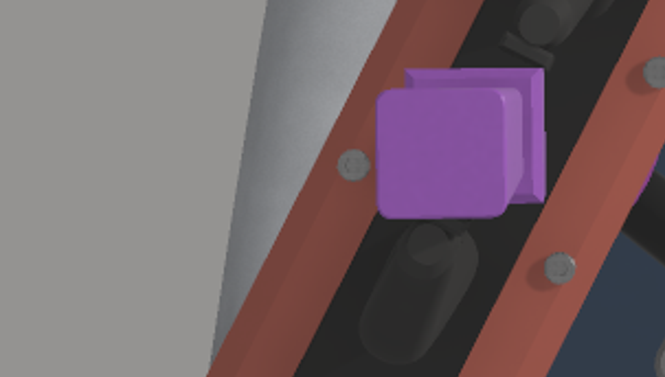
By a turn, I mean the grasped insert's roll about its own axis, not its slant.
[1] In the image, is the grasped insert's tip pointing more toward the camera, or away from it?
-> Toward
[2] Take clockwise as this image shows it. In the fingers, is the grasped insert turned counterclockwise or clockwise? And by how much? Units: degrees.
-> Counterclockwise, 27.7°
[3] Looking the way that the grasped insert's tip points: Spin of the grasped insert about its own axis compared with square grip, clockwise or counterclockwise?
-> Clockwise
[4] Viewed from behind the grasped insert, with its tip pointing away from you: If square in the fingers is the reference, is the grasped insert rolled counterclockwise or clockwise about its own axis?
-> Clockwise
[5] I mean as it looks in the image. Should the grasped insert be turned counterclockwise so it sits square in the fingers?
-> No
